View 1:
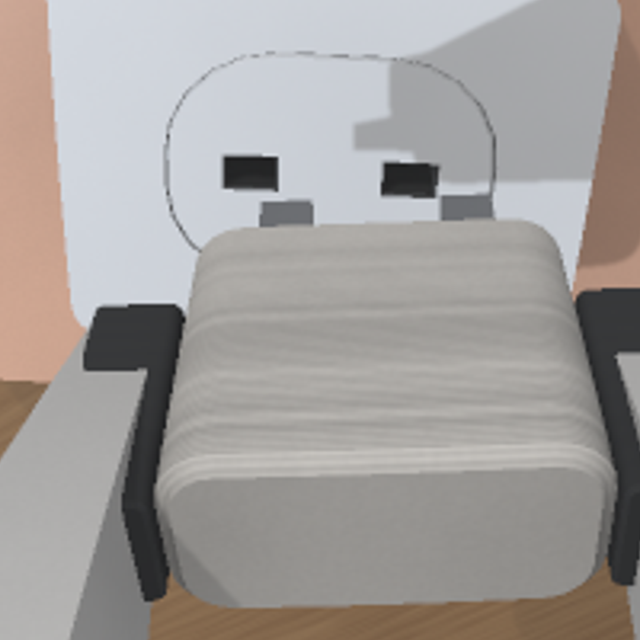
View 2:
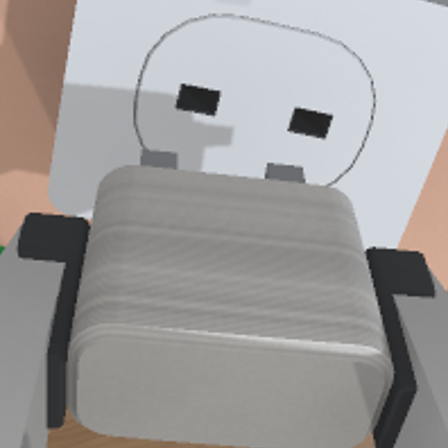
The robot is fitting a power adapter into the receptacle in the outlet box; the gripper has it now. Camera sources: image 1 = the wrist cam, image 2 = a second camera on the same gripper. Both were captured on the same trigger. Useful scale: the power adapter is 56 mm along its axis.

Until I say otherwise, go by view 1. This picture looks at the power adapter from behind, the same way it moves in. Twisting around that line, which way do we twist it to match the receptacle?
Clockwise.
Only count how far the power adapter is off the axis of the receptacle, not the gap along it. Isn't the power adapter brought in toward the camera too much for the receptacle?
Yes
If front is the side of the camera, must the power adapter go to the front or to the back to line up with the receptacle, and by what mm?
To the back, 4.0 mm.
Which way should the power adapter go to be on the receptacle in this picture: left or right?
left
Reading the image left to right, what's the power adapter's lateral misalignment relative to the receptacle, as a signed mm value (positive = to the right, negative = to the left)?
+6.1 mm
